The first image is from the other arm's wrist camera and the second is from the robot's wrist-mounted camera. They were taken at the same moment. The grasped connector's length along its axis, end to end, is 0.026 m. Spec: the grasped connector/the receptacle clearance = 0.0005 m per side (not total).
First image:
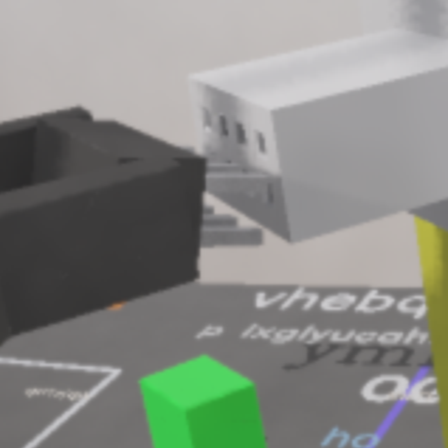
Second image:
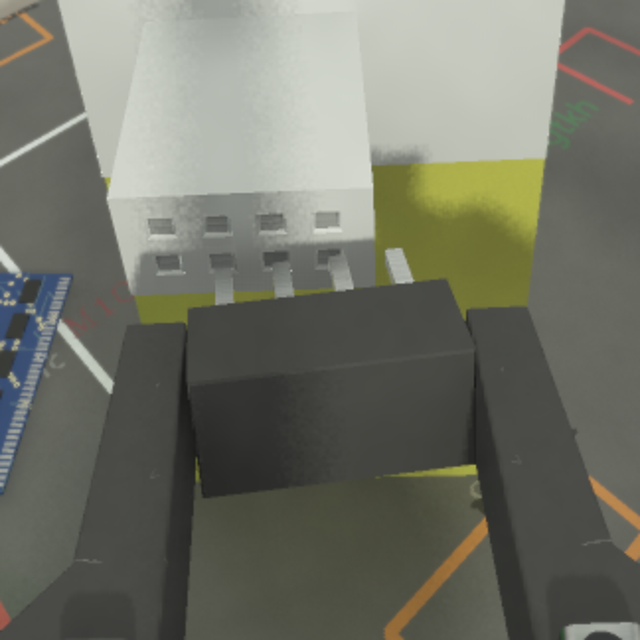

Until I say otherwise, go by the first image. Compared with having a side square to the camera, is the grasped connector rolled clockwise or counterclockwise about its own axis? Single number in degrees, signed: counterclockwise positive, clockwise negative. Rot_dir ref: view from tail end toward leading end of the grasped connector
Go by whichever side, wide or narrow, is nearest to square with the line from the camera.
-12
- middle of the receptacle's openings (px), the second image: (245, 244)
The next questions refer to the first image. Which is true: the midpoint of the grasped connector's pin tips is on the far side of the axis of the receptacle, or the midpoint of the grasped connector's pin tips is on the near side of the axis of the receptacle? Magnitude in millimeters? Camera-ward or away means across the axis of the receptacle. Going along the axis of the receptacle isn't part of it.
near side, 8 mm
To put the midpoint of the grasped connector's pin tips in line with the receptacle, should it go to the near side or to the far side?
far side
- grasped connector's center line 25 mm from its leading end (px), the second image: (336, 421)
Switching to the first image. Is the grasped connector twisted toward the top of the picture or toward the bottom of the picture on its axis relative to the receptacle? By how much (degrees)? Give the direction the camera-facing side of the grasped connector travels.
0°
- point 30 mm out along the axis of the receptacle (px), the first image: (59, 198)
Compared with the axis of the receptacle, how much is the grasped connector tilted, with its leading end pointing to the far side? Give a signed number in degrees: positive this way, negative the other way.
+11
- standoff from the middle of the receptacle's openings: 6 mm
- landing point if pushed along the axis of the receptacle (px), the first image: (259, 183)
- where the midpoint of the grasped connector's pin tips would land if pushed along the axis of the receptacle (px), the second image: (310, 255)
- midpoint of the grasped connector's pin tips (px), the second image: (310, 289)
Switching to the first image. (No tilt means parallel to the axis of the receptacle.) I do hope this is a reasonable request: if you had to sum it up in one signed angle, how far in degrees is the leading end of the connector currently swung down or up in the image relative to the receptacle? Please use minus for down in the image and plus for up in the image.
-13°
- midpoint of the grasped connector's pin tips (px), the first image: (223, 193)
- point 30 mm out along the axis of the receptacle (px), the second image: (236, 441)
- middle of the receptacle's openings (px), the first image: (235, 154)
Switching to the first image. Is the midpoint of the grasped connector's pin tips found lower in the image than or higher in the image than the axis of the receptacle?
lower
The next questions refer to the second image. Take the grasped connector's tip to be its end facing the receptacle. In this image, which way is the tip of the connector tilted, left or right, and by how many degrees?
Left, 5 degrees
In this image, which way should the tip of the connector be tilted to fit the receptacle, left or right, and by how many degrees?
Right, 5 degrees
